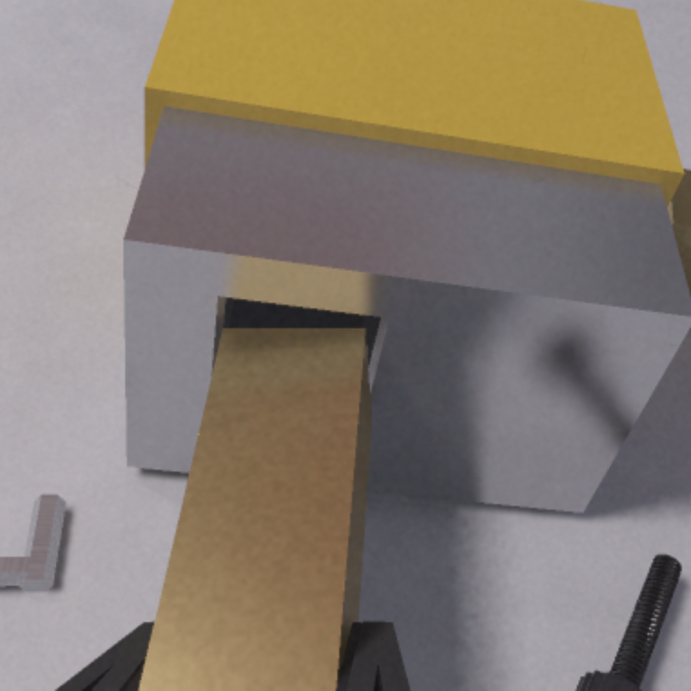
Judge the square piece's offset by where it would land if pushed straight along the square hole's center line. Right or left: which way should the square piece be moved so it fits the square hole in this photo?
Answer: left
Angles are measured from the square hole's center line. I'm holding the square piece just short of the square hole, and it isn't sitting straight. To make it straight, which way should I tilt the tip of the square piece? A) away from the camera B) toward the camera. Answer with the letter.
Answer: B
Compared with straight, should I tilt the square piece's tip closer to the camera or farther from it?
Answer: Closer to the camera.
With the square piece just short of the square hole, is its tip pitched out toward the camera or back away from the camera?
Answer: Back away from the camera
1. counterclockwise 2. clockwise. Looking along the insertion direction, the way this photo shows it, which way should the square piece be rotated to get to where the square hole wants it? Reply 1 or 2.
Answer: 2
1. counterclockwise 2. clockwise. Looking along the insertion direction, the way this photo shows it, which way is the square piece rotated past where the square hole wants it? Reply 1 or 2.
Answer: 1
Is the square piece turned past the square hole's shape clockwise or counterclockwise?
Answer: counterclockwise
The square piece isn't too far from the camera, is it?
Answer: Yes, it is.
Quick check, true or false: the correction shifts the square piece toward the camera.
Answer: True
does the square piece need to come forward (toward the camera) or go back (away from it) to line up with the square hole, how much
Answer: forward, 2.2 mm
